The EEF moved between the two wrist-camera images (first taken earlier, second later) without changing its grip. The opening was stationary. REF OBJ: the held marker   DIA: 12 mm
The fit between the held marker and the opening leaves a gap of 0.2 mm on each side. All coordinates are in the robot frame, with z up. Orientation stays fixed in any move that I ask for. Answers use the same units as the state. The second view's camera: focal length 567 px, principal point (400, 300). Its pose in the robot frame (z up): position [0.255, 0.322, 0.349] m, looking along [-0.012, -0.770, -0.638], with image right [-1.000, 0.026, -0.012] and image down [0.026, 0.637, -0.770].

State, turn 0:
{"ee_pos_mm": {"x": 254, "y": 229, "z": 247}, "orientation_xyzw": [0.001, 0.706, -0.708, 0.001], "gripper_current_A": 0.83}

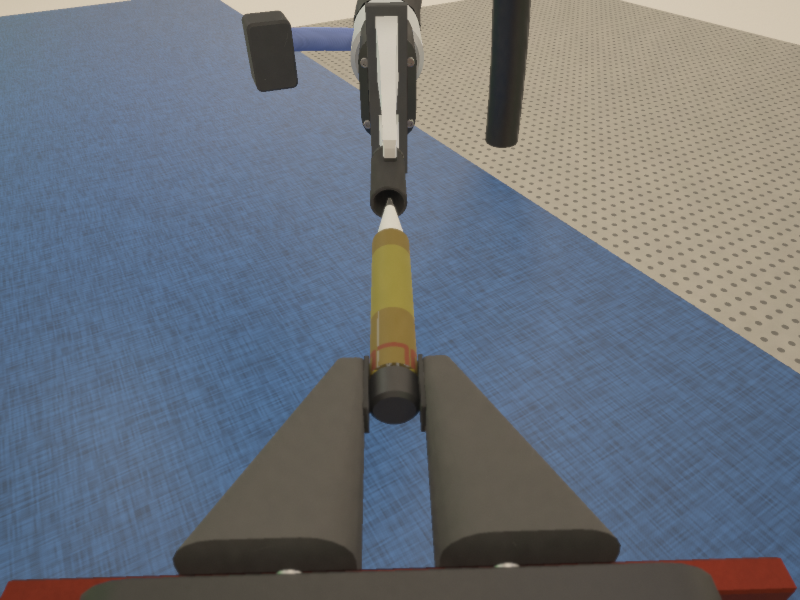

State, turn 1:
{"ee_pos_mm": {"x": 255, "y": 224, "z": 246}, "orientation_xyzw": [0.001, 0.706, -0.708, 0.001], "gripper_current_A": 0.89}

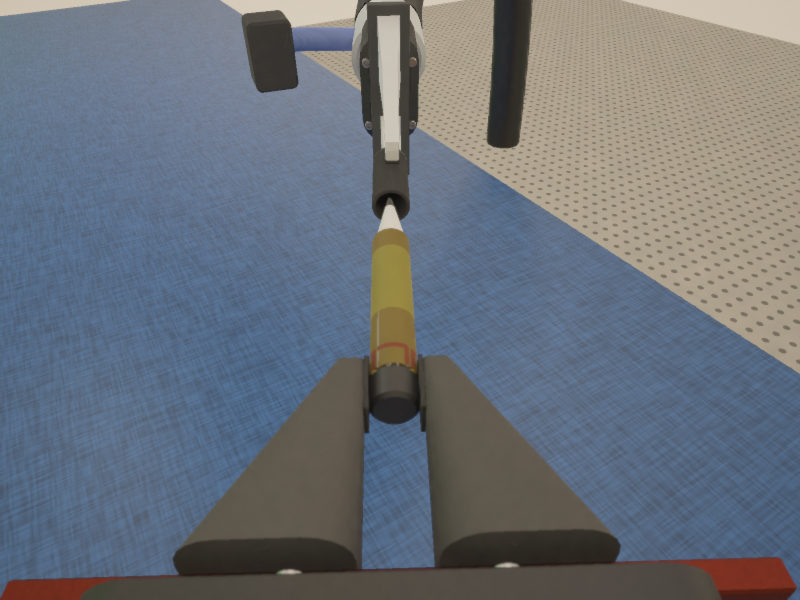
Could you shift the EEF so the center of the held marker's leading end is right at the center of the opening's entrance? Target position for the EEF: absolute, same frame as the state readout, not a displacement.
{"x": 255, "y": 213, "z": 236}

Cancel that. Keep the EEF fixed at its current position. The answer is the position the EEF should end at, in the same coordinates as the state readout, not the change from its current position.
{"x": 255, "y": 224, "z": 246}
